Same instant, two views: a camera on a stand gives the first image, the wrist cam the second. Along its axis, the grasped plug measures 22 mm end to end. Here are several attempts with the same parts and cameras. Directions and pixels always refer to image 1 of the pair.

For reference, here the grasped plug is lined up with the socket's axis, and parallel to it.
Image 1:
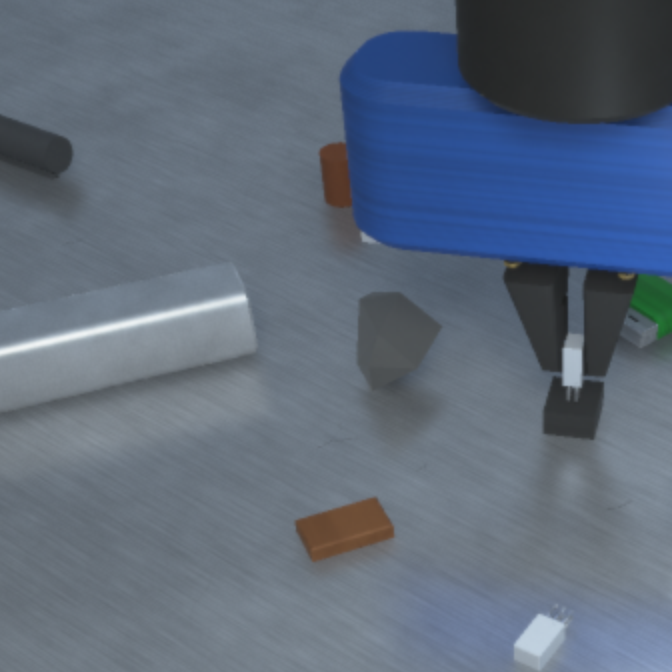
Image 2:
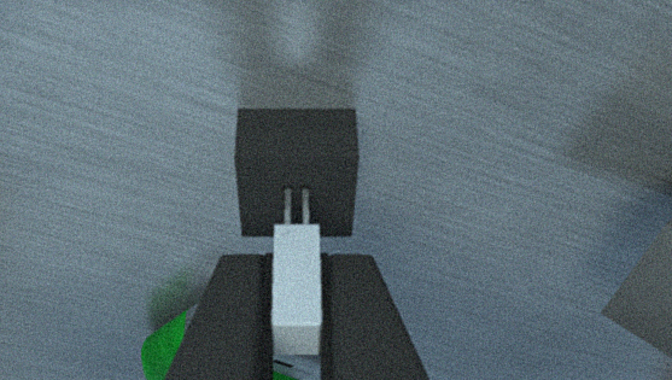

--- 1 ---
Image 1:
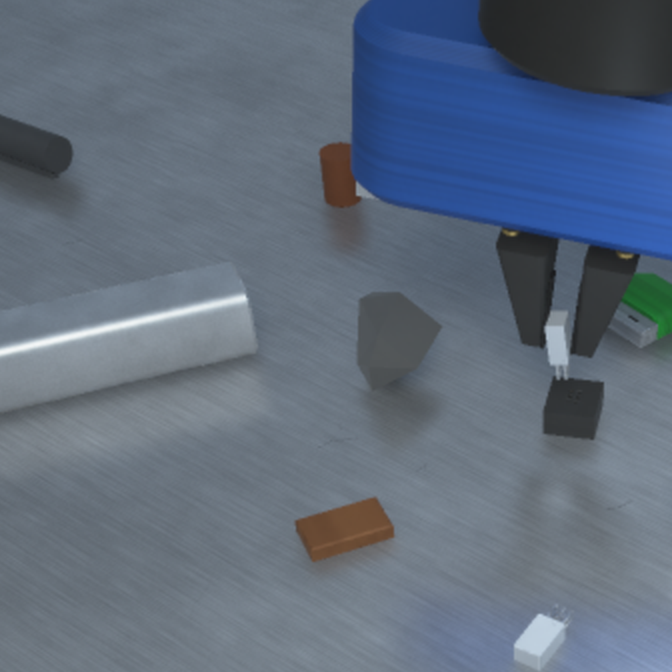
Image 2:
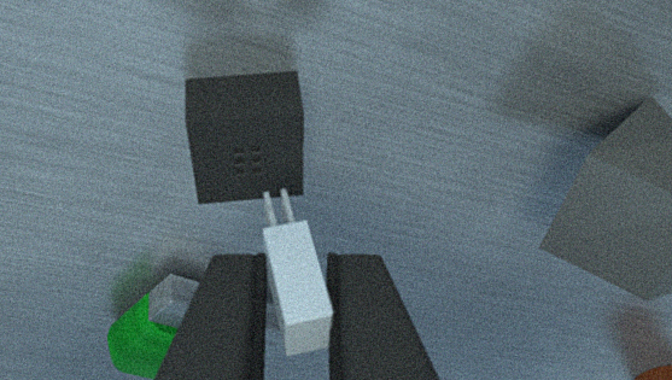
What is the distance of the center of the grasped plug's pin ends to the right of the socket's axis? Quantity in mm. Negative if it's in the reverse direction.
-3

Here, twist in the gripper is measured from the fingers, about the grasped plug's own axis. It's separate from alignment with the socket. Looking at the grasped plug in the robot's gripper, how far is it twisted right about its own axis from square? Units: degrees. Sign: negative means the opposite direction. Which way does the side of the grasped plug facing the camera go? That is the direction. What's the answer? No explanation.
0

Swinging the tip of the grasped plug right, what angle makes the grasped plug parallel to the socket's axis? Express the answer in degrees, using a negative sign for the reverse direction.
-7

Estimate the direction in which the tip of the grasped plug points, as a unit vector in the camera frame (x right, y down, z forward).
[0.11, 0.69, 0.72]

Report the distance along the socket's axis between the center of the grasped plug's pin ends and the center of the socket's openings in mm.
8 mm
